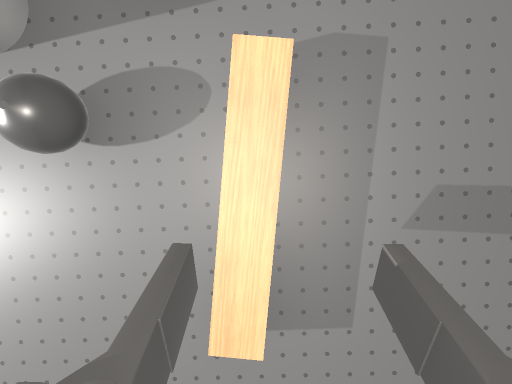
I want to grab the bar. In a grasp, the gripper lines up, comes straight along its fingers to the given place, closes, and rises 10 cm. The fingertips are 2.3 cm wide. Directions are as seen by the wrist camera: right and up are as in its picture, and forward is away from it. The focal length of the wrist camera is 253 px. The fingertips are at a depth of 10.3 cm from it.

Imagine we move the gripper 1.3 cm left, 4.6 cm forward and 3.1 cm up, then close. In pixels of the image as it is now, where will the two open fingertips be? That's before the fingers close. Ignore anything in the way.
(192, 191) and (317, 190)

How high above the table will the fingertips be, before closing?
1.0 cm

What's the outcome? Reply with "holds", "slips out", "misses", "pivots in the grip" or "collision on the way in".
holds

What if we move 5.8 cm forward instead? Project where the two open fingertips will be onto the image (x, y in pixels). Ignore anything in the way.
(216, 240) and (333, 240)

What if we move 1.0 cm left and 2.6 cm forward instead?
(188, 251) and (333, 252)

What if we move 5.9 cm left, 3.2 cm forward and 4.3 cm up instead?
(99, 169) and (236, 169)

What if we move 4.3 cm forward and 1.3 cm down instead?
(212, 266) and (341, 267)

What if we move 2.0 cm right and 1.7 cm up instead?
(245, 224) and (427, 224)

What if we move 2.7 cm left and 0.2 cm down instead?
(128, 271) and (309, 272)

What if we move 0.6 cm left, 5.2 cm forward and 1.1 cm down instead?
(205, 260) and (326, 260)
